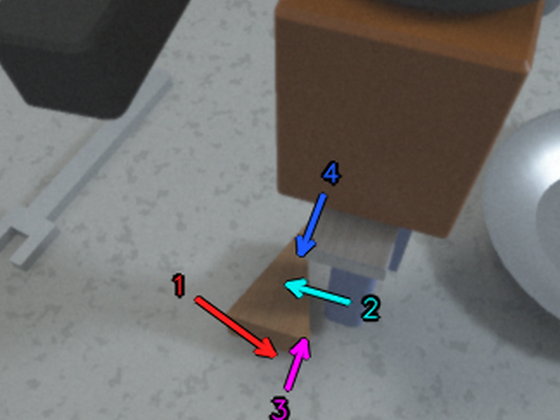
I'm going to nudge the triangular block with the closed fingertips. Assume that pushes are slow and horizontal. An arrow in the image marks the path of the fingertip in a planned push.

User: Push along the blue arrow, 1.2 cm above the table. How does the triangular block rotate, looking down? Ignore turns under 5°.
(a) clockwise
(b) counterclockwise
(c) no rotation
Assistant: c

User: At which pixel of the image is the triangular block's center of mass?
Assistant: (281, 301)

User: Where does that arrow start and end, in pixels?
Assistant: From (323, 195) to (301, 253)
